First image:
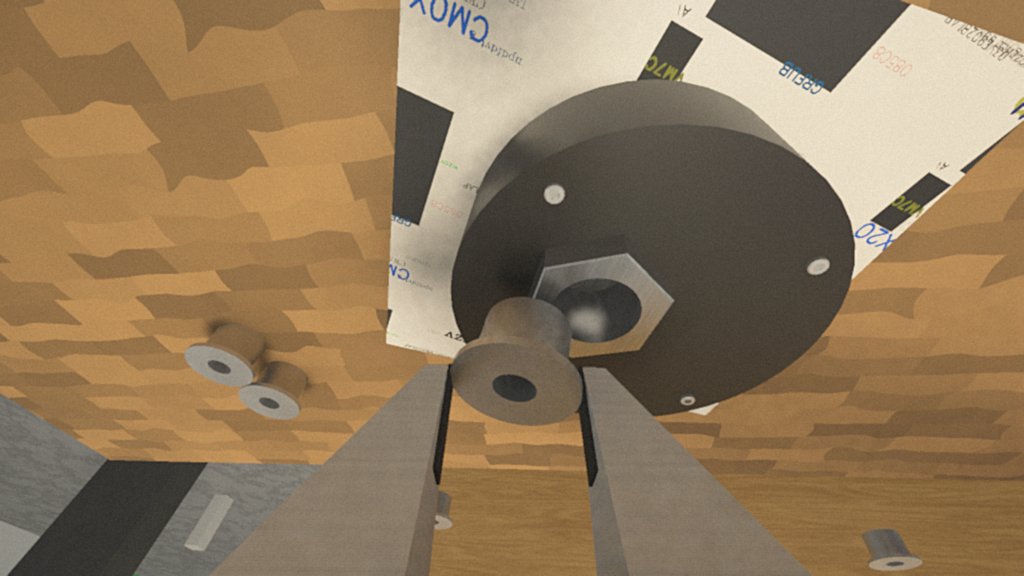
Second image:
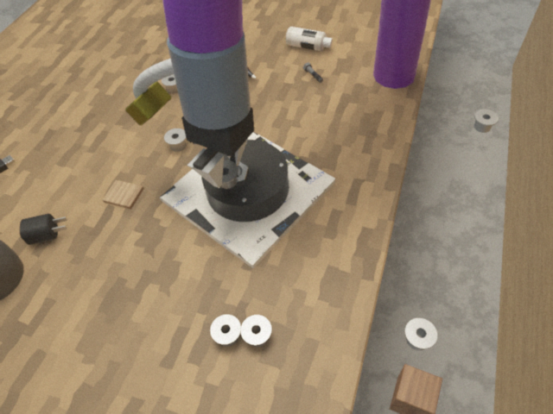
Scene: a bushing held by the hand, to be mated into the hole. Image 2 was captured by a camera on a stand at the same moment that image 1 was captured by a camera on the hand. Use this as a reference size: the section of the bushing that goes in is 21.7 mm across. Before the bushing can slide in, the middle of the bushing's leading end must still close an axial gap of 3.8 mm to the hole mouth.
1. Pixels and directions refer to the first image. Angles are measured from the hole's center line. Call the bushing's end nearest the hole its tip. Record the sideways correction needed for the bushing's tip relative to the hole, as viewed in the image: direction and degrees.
Left, 6°

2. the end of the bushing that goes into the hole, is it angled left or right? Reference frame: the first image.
right

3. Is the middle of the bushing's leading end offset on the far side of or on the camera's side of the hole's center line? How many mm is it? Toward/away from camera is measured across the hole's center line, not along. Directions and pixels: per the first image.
2 mm to the far side

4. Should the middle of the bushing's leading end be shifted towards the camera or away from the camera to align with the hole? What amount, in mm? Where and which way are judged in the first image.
2 mm towards

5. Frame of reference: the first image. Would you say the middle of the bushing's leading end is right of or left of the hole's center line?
left

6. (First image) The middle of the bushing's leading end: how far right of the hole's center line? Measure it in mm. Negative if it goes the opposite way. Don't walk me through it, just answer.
-17
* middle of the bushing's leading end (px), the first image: (528, 329)
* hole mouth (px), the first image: (595, 312)
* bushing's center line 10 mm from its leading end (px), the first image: (521, 360)
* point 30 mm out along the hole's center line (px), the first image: (604, 419)
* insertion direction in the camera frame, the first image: [0.09, -0.67, 0.74]
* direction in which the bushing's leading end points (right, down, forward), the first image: [0.19, -0.66, 0.72]
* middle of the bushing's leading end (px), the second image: (227, 180)
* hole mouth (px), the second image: (232, 171)
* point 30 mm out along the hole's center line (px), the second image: (229, 153)
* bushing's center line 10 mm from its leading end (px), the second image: (226, 175)
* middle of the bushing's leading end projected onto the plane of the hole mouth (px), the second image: (228, 182)
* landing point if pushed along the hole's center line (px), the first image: (529, 318)
